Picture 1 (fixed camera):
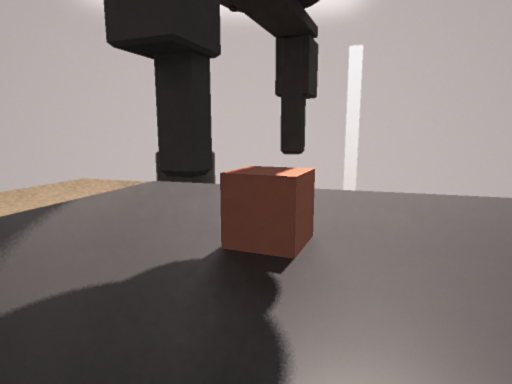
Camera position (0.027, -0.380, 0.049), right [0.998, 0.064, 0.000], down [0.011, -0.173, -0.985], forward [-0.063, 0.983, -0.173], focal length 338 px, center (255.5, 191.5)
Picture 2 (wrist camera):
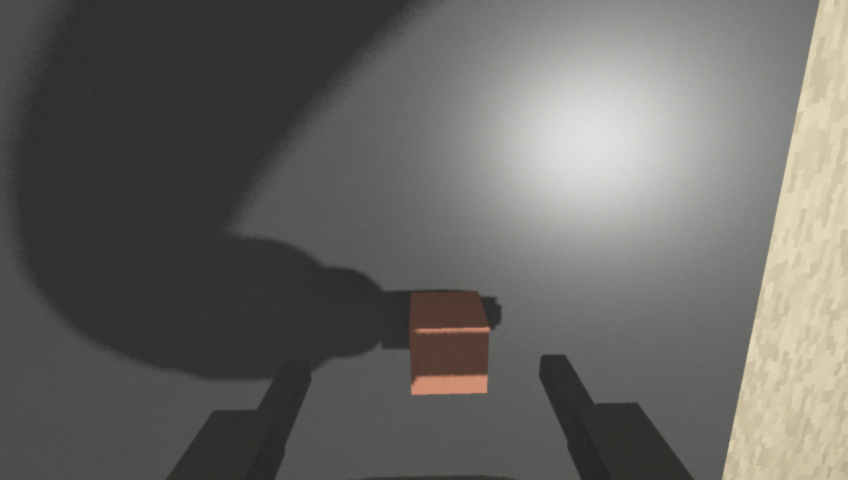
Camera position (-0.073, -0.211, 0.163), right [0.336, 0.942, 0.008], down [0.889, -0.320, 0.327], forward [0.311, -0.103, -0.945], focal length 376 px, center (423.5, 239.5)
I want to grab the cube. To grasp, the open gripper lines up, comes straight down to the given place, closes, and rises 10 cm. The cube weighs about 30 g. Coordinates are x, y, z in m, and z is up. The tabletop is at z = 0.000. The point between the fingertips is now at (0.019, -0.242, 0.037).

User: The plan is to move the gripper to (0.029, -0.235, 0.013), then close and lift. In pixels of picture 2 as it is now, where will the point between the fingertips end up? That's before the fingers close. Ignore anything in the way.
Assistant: (445, 344)

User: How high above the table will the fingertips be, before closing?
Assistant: 0.013 m

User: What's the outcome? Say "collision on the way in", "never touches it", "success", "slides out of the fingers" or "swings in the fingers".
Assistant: success

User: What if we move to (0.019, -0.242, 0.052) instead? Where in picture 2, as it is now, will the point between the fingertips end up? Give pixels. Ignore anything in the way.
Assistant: (425, 392)
